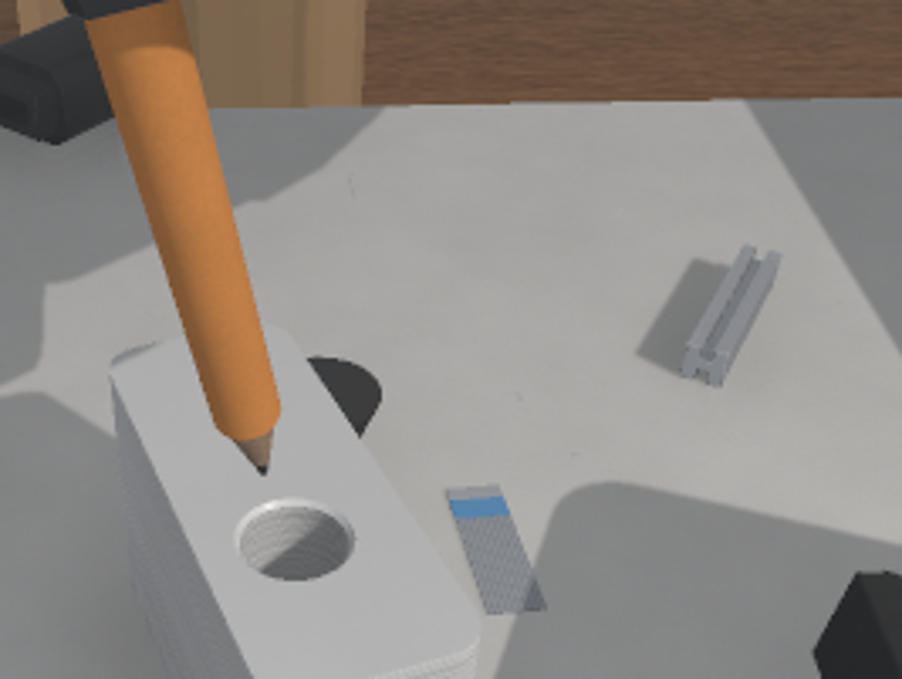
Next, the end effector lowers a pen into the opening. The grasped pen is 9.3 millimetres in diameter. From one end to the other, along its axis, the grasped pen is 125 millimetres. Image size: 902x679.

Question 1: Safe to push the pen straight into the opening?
No. Tilt the pen's tail end 9.0 degrees right and 14.1 degrees away from the camera, pivoting on its leading end. Move the pen 4.5 mm right and 4.0 mm away from the camera. Then guide it straight in.
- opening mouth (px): (294, 538)
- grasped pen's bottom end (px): (264, 473)
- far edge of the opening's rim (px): (294, 502)
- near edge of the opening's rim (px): (294, 576)
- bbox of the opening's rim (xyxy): [239, 502, 349, 576]
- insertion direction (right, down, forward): [0.03, 0.74, 0.68]
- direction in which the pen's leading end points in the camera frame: [0.19, 0.54, 0.82]
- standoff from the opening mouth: 16.3 mm
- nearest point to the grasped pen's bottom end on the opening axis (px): (295, 455)
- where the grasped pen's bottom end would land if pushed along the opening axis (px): (265, 556)
